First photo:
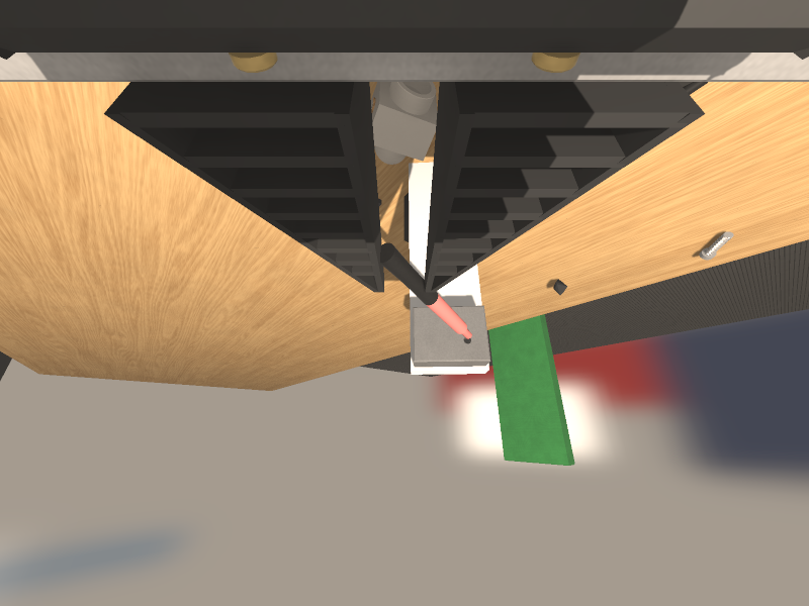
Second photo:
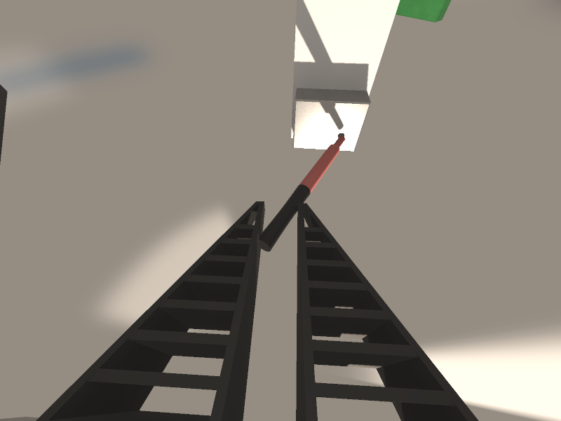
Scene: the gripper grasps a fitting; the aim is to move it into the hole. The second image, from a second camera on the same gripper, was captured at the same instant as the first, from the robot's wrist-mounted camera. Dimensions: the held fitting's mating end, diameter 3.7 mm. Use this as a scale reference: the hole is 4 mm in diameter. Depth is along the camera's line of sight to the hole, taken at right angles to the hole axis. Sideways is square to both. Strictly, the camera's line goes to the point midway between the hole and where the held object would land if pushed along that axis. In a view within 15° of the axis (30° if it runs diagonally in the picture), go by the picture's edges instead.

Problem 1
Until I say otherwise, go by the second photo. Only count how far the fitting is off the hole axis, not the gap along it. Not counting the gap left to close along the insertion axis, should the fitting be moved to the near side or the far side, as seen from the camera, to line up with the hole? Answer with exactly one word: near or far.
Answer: far
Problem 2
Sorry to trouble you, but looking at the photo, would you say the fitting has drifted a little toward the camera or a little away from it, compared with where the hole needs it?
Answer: toward
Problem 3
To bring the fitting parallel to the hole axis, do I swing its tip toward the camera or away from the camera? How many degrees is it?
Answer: toward, 10.8°
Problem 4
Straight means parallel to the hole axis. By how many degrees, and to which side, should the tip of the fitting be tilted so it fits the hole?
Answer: 22.7° to the left
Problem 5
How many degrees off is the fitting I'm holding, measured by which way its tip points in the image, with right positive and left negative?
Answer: 22.7°
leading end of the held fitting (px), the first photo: (468, 335)
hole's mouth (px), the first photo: (467, 340)
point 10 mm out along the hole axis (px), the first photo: (470, 334)
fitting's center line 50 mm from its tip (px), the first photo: (428, 295)
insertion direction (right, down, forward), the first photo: [0.05, 0.39, 0.92]
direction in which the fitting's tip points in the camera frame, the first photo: [0.47, 0.38, 0.80]
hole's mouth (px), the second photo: (341, 135)
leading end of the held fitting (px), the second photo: (341, 138)
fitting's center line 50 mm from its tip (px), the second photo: (302, 192)
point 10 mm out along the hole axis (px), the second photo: (342, 146)
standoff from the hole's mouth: 4.6 mm
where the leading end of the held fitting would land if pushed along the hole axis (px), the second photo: (341, 134)
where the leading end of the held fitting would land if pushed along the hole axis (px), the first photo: (467, 337)
